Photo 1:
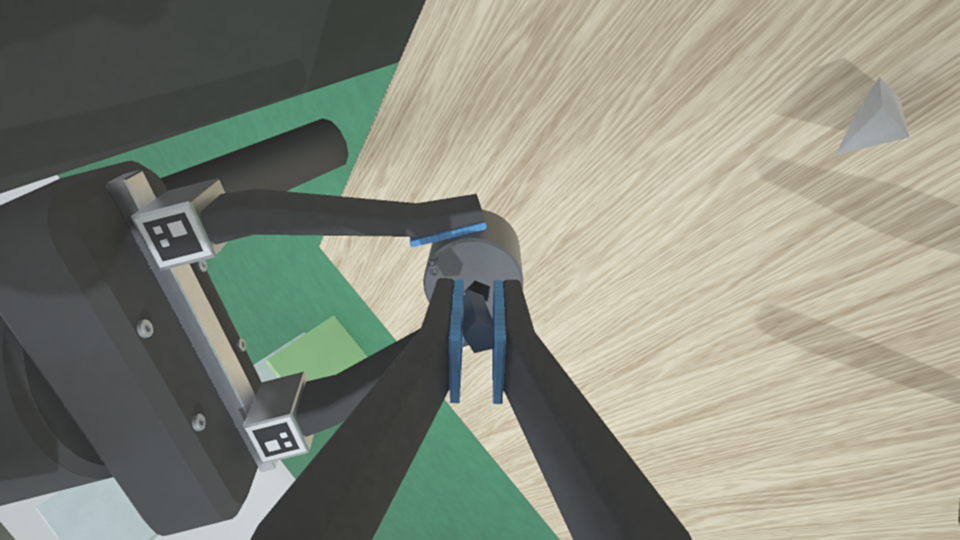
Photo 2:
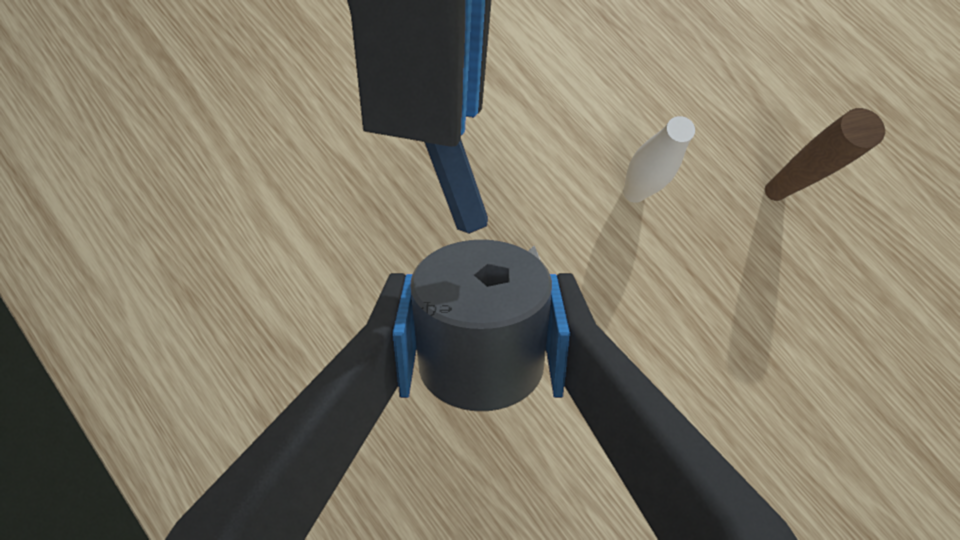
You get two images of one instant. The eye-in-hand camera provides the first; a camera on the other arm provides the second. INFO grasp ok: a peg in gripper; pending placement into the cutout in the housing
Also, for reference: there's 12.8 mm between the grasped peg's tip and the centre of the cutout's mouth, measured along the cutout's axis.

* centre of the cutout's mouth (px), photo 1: (477,292)
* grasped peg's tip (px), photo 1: (472,302)
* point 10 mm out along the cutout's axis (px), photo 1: (477,308)
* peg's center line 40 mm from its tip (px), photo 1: (479,334)
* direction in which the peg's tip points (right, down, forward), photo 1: [-0.06, -0.11, 0.99]
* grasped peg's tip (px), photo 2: (474,226)
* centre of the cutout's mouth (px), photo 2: (493,274)
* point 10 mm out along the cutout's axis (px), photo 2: (493,236)
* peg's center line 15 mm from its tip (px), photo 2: (449,158)
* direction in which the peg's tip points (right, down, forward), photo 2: [0.31, 0.84, 0.45]
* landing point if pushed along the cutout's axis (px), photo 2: (474,276)
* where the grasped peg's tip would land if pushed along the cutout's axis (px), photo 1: (473,281)
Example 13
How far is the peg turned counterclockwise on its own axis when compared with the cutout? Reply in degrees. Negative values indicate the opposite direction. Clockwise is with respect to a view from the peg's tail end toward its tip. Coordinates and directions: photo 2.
0.0
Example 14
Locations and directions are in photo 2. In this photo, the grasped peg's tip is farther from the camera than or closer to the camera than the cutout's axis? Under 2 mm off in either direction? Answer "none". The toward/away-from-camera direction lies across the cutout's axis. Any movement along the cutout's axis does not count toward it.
none
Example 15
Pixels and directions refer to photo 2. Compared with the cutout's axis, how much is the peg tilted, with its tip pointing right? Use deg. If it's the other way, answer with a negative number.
18.0
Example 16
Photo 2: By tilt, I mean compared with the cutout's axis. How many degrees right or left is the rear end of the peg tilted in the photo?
18.0° left.
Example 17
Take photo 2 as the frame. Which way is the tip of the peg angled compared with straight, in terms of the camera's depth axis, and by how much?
Toward the camera, 9.1°
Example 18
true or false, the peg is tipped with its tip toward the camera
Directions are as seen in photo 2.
true
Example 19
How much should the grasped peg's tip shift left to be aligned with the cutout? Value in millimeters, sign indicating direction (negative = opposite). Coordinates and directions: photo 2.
-4.0
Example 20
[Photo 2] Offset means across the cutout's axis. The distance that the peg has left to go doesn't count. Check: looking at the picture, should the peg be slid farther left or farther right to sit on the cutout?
Farther right
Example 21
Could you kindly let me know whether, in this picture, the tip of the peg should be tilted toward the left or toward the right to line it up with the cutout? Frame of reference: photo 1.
The tip should be tilted toward the right.
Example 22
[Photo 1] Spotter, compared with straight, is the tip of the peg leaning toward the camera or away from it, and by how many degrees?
Away from the camera, 19.8°
